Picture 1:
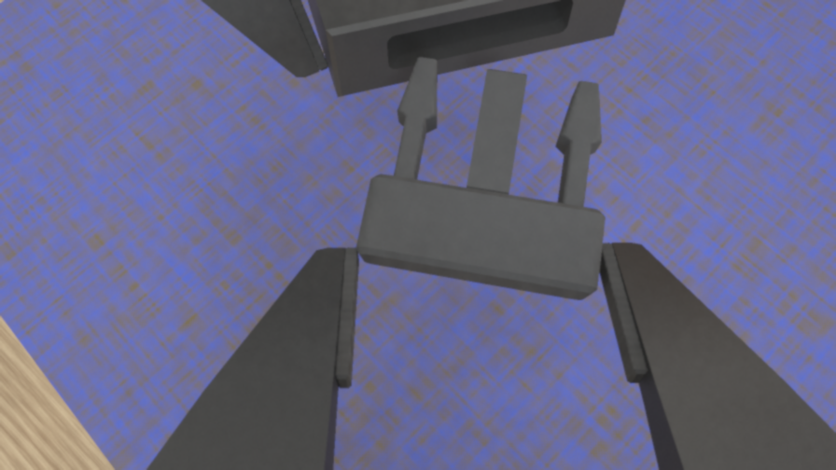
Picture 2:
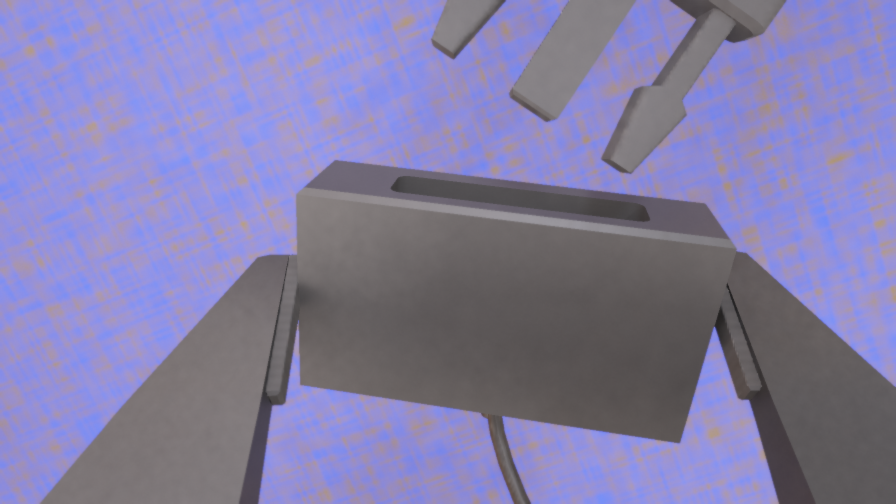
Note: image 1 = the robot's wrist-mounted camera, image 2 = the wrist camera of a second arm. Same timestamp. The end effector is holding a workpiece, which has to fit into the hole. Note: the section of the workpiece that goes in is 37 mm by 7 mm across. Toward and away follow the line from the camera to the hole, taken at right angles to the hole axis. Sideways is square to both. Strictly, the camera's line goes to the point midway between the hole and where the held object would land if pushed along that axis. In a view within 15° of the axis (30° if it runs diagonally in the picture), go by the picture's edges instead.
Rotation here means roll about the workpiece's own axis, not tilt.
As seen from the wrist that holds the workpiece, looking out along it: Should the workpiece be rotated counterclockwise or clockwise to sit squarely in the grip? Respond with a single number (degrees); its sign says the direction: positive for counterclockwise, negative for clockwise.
-2
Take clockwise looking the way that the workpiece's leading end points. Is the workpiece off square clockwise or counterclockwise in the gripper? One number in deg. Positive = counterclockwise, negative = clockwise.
2
